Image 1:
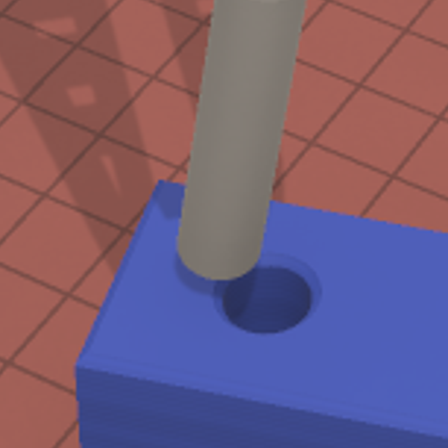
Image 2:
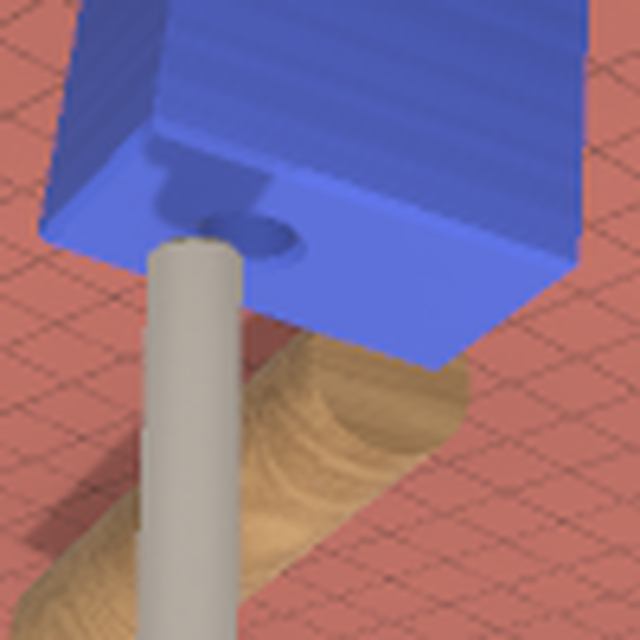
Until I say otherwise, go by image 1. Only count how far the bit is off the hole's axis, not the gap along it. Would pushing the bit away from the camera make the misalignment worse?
Yes
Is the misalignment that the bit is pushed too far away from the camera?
Yes
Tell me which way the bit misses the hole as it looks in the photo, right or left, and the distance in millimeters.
Left, 4.1 millimeters
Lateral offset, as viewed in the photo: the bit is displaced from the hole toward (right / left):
Left
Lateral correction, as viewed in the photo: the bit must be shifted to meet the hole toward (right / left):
Right
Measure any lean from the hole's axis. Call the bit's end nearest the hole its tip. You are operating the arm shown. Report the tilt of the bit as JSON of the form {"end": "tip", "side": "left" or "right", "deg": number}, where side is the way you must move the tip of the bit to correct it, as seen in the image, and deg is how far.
{"end": "tip", "side": "right", "deg": 7}
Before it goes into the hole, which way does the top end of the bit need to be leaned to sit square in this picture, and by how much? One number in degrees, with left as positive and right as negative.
7°
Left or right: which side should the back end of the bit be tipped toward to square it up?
Left
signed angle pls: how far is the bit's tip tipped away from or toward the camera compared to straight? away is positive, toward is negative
+7°
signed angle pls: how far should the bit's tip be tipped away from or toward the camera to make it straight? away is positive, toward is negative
-7°
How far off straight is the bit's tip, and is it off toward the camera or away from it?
7°, away from the camera
